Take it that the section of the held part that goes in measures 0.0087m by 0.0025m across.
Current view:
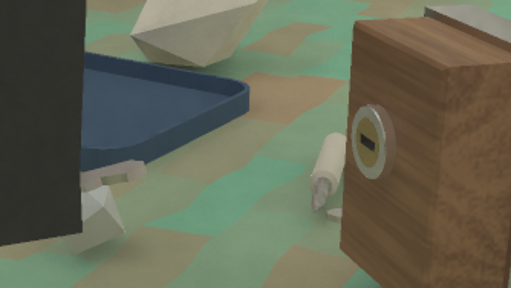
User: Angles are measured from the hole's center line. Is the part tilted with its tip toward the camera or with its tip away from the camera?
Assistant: It's tilted 13° with its tip toward the camera.
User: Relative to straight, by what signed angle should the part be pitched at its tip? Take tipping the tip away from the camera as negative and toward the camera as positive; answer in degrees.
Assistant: -13°
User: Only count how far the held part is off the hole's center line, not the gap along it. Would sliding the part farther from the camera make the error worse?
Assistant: No
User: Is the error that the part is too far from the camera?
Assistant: No
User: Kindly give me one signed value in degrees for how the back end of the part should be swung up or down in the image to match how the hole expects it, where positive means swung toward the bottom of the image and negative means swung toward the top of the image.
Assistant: -9°
